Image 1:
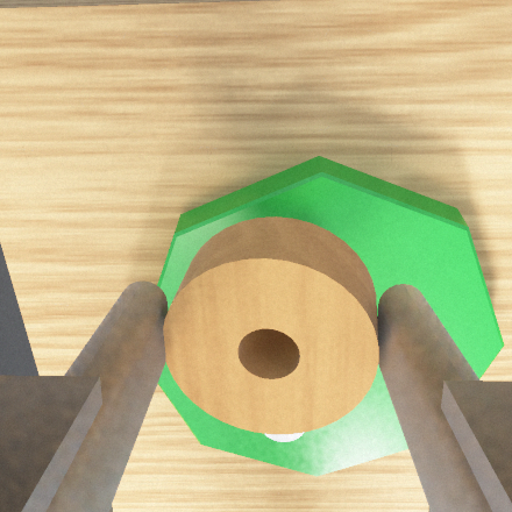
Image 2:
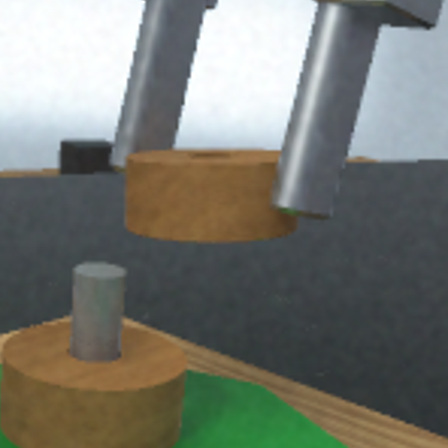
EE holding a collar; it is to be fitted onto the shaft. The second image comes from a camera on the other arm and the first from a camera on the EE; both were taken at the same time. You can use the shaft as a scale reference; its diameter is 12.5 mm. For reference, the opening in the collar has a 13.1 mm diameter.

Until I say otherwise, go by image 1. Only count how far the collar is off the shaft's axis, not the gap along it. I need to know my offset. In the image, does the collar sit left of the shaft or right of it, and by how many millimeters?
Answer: Left of it, 1 mm
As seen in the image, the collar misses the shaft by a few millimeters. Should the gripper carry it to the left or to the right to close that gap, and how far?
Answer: To the right, 1 mm
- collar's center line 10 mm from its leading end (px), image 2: (211, 190)
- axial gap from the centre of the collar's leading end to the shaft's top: 5 mm
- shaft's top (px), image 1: (283, 425)
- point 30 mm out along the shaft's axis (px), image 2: (108, 146)
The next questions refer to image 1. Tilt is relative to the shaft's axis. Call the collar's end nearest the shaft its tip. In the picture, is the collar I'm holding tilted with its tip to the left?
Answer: No
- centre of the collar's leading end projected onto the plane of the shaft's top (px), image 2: (209, 244)
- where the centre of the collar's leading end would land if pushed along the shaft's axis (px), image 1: (278, 294)
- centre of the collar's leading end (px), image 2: (211, 227)
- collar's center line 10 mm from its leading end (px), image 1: (273, 329)
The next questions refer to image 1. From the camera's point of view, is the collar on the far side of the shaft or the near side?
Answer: The near side
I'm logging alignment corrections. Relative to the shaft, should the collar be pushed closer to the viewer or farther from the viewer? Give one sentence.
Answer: It should be pushed farther from the viewer.
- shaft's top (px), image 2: (100, 270)
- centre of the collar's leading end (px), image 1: (278, 305)
